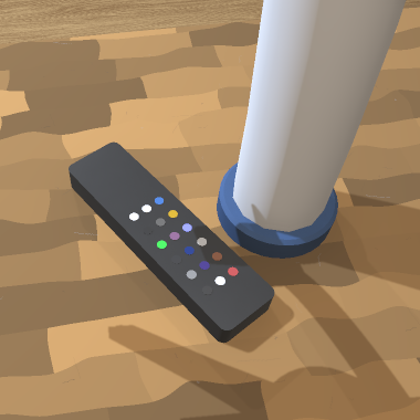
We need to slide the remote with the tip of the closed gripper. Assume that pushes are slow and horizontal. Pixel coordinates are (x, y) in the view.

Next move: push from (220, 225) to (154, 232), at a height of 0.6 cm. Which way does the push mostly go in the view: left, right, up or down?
left

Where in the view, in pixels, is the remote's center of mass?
(163, 233)

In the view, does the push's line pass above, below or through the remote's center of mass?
Through it

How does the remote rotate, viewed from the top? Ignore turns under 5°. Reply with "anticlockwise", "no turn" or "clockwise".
no turn
